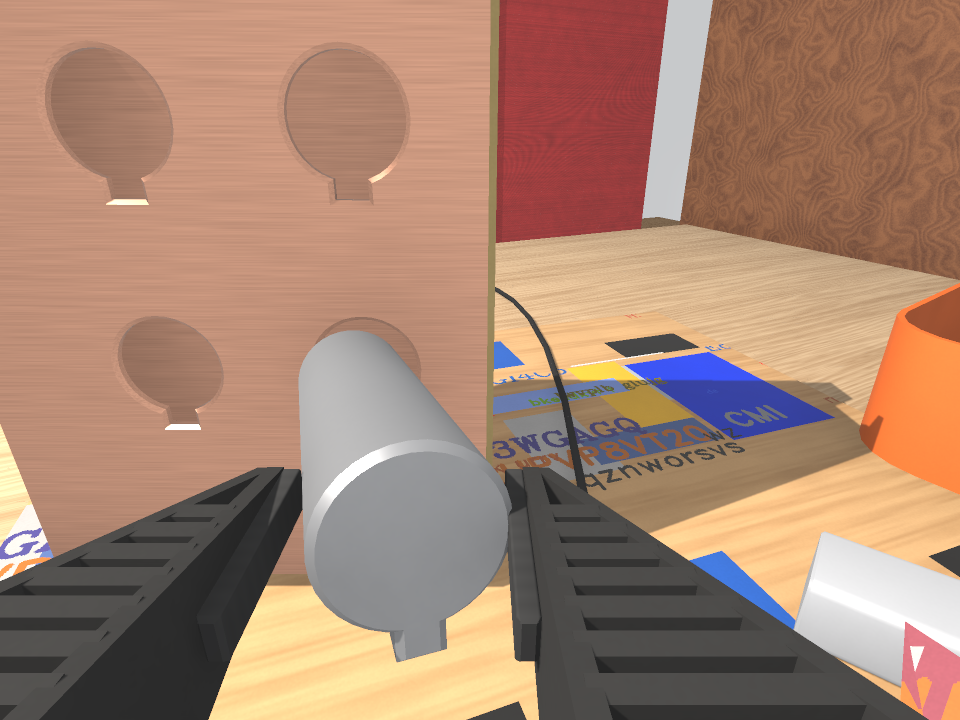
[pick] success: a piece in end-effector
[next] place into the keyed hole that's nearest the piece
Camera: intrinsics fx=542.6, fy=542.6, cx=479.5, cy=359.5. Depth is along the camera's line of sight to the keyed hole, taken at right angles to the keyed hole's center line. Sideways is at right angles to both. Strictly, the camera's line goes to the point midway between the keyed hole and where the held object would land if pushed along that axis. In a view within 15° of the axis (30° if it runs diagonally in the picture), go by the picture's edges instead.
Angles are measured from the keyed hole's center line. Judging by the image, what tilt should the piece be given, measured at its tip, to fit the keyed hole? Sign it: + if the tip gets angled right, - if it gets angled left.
12°

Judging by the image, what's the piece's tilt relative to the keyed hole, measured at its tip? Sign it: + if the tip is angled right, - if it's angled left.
-12°

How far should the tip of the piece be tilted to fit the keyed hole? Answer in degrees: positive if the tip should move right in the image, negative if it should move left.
+12°

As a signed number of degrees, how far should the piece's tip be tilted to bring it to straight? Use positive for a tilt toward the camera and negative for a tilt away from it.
+17°

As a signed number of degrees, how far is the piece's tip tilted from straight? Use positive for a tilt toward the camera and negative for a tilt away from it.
-17°

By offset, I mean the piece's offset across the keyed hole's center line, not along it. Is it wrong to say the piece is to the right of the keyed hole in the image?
Yes

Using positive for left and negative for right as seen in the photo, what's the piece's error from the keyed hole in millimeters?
+1.7 mm
